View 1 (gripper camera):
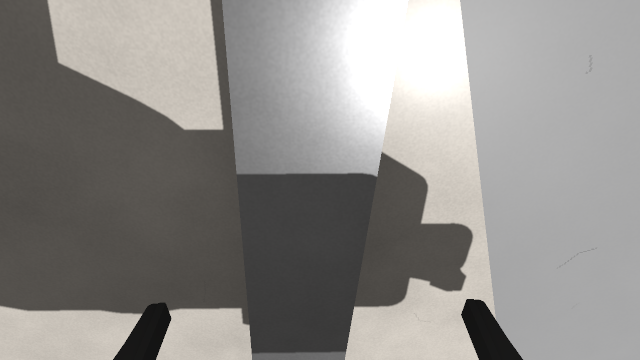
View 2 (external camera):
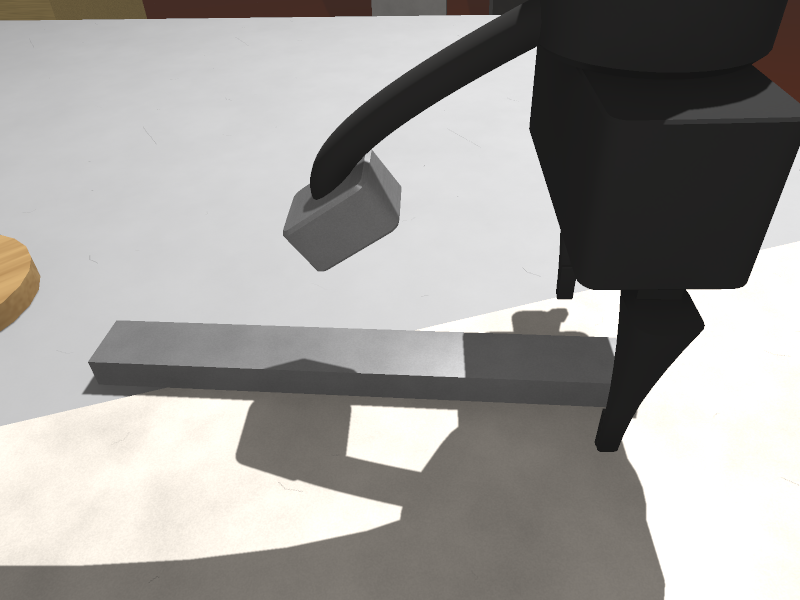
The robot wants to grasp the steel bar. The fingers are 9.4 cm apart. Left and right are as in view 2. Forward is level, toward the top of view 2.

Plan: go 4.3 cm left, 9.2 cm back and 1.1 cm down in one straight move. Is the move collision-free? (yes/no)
no
